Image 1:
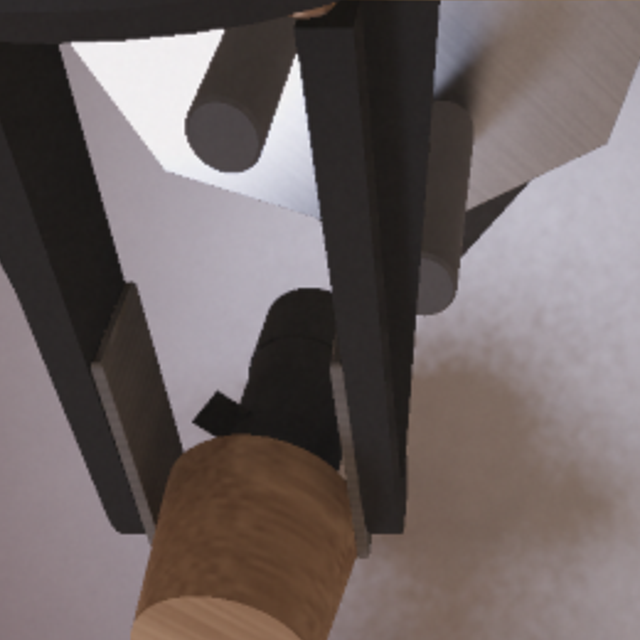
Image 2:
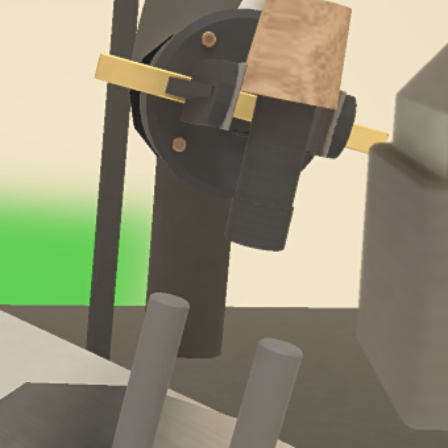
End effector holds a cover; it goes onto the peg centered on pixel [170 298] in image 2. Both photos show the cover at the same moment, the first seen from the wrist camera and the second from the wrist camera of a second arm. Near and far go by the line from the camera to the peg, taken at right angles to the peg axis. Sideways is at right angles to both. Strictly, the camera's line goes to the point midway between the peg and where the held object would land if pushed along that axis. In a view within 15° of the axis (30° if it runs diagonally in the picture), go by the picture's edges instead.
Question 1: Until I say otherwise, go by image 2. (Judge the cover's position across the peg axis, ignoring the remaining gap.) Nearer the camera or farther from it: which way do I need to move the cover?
Farther from it.

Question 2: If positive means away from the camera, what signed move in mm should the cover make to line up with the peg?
+15.4 mm

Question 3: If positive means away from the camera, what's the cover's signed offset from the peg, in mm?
-15.4 mm

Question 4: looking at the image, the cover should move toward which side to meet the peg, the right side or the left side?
the left side

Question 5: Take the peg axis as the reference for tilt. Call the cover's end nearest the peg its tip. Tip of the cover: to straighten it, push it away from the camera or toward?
Toward

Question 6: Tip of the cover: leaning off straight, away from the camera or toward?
Away

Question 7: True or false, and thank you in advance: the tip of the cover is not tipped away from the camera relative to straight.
False

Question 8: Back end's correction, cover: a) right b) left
a
